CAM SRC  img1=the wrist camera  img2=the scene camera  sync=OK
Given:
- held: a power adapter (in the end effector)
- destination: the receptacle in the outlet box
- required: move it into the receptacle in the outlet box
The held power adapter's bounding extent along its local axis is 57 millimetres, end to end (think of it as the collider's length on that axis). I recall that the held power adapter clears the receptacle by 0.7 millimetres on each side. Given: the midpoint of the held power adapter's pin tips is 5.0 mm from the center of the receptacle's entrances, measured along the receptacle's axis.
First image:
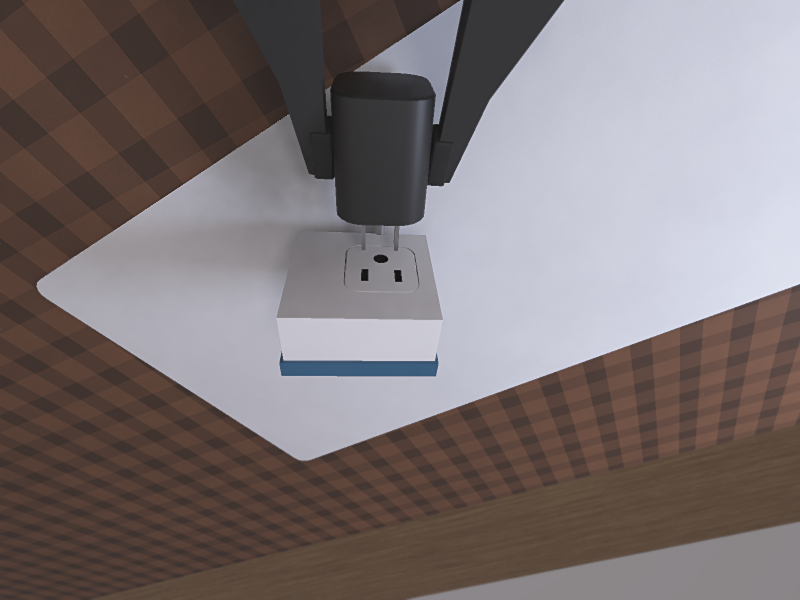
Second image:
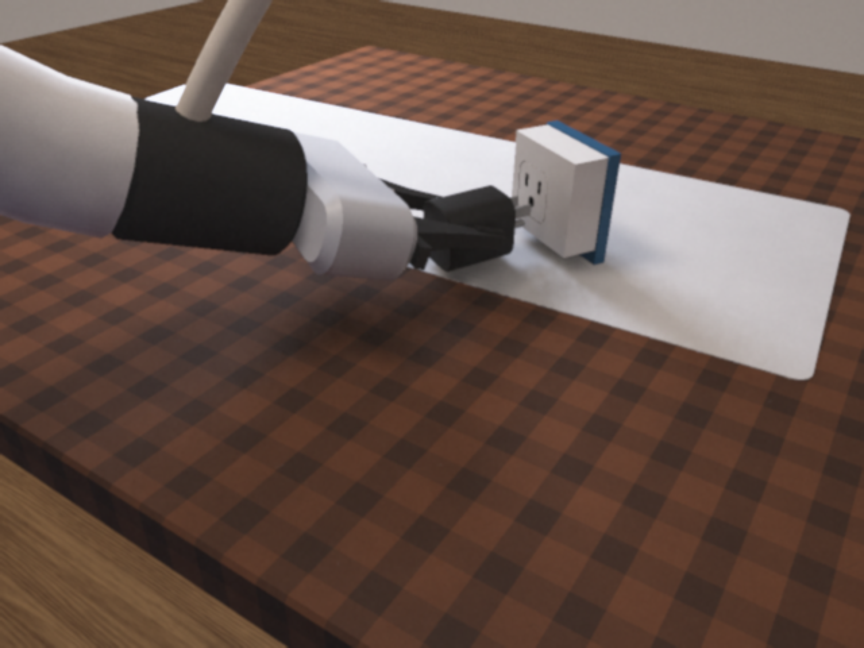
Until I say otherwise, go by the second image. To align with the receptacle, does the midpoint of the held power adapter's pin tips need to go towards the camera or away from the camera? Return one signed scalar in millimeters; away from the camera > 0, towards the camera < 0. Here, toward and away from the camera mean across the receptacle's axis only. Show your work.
The second image: tip at (523, 213), receptacle at (532, 192)
The first image: tip at (379, 240), receptacle at (381, 267)
Let g be the gap along the axis, d the offset away from the second image's camera, and s the offset downward in the second image
s ≈ 10.6 mm
In the second image it looks 6.9 mm out along the axis: 0.84 g + 0.54 d - 0.01 s = 6.9
In the first image it looks -1.3 mm across the axis (right is positive): 0.84 d - 0.54 s = -1.3
Solving: g = 5.0 mm, d = 5.3 mm
Answer: -5.3

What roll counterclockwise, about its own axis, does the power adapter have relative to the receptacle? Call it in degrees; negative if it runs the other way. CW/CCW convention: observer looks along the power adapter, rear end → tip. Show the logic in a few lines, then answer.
Across its tip, its midline runs from (522, 225) to (524, 200)
Matched to the receptacle, that would run from (522, 226) to (524, 200)
So it's rolled about 1° clockwise
Answer: -1

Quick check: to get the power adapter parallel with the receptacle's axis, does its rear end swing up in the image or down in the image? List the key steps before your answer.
Tip at (523, 213)
20 mm back along its center line: (494, 221)
If it were straight, that would be at (493, 219)
The difference has a component of 1.3 px down in the image
At about 1.79 px/mm, that's 1.3 / 1.79 = 0.7 mm
Its rear end leans asin(0.7 / 20) = 2° that way, so its tip points up in the image
Answer: Up
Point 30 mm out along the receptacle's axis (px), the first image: (385, 196)
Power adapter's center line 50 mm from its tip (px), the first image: (382, 107)
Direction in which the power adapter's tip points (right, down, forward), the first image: [-0.05, 0.77, 0.63]
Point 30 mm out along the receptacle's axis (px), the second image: (486, 201)
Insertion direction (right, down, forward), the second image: [0.89, -0.25, 0.39]
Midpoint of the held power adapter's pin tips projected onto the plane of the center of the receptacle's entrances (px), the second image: (530, 211)
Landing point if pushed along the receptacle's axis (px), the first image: (379, 250)

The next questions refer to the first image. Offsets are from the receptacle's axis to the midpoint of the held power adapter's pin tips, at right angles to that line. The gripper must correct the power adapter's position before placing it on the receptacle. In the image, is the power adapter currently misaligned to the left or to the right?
To the left

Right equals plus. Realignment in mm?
1.2 mm
